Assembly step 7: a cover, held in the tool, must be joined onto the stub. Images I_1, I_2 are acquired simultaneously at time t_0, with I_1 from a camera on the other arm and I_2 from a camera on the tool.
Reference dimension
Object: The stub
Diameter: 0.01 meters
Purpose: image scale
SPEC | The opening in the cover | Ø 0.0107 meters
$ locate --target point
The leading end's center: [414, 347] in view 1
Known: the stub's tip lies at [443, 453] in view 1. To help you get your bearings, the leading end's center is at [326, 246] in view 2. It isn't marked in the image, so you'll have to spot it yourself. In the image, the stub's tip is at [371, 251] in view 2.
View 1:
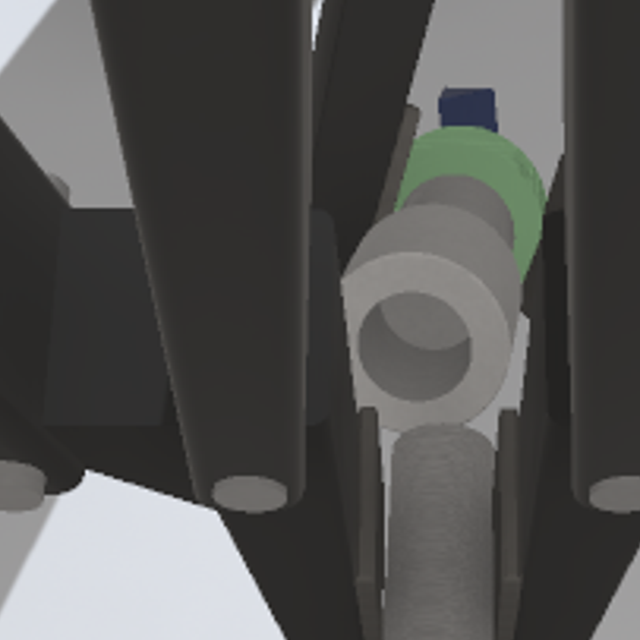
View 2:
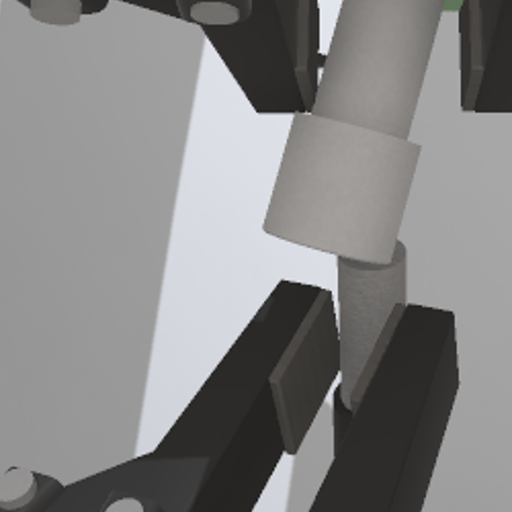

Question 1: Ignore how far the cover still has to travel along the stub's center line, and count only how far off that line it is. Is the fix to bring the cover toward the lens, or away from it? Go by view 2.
Away from the lens, 7 mm.
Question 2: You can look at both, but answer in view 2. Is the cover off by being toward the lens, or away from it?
Toward the lens, 7 mm.
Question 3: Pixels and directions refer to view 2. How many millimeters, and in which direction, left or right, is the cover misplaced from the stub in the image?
6 mm, left
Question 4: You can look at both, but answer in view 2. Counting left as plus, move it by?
-6 mm
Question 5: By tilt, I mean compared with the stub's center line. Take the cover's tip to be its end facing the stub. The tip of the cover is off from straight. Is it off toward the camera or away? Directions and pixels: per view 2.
toward
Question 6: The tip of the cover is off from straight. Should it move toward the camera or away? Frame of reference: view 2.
away
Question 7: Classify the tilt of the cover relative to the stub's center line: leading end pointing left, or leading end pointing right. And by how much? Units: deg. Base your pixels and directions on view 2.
left, 16.7°
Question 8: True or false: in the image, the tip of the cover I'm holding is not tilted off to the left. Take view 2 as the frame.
False
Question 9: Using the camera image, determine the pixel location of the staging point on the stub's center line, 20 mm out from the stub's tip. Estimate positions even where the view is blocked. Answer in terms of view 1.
[448, 291]
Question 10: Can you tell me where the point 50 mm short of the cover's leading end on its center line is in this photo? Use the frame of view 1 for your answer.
[466, 202]
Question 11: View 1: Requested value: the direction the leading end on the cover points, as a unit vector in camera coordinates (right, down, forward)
[-0.09, 0.51, -0.86]
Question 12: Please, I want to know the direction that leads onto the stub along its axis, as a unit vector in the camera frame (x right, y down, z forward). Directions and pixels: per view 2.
[0.00, 0.92, 0.39]
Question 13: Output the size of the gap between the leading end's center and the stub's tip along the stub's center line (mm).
5 mm
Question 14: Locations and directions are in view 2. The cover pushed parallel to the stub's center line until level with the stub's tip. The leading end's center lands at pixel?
[327, 281]
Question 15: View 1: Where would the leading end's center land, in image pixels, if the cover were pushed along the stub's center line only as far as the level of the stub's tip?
[412, 395]
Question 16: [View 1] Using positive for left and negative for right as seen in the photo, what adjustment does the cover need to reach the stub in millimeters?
-3 mm
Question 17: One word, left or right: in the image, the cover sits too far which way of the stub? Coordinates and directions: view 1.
left
